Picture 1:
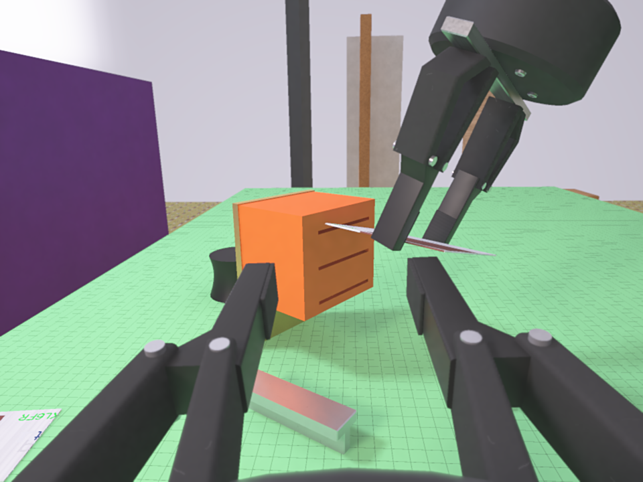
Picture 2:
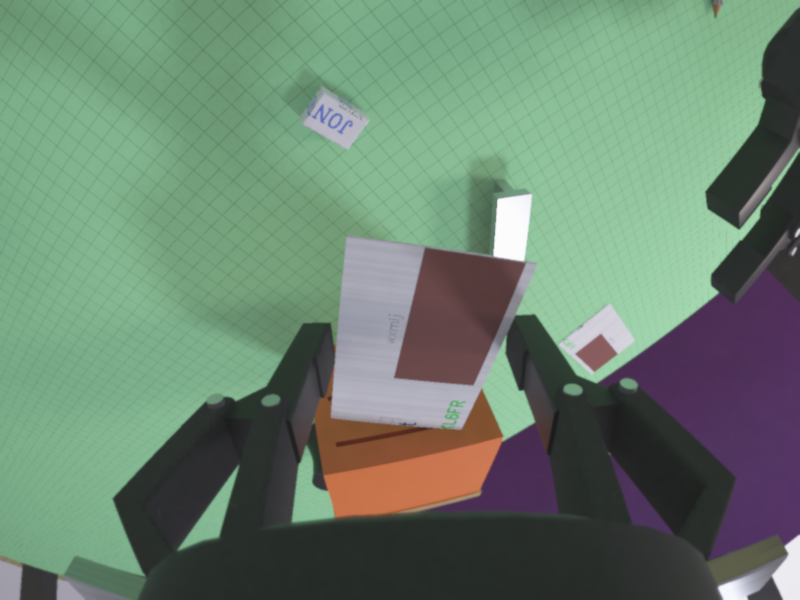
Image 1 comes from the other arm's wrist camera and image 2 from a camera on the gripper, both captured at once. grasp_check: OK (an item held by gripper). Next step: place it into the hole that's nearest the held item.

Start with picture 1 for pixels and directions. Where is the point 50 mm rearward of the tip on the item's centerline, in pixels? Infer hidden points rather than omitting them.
(415, 240)
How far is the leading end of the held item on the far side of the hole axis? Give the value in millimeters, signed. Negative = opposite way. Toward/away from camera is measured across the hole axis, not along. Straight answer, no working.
2
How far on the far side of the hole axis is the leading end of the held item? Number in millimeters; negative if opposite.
2
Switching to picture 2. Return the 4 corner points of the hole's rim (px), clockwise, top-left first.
(335, 442), (462, 417), (464, 421), (336, 447)
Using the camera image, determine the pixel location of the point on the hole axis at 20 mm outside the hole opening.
(402, 406)
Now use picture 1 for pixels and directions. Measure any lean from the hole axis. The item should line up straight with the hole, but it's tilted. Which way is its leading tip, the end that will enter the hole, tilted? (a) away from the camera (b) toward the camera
a
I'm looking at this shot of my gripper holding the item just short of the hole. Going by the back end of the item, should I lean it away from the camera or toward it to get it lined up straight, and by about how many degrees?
Away from the camera, 7.5°
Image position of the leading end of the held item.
(354, 227)
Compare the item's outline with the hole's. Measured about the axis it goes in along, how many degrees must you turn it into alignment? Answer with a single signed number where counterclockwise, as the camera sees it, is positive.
+14.3 degrees
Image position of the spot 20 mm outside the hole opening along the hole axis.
(369, 229)
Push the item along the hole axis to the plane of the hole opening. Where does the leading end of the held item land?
(346, 225)
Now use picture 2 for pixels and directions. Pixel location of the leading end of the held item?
(397, 424)
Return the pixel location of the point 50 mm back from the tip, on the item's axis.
(420, 340)
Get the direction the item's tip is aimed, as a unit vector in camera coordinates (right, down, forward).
[-0.16, 0.75, 0.64]
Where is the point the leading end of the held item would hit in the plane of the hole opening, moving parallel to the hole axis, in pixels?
(396, 432)
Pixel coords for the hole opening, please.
(401, 432)
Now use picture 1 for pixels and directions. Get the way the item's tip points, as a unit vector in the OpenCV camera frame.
[-0.66, -0.19, 0.73]
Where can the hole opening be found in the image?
(345, 225)
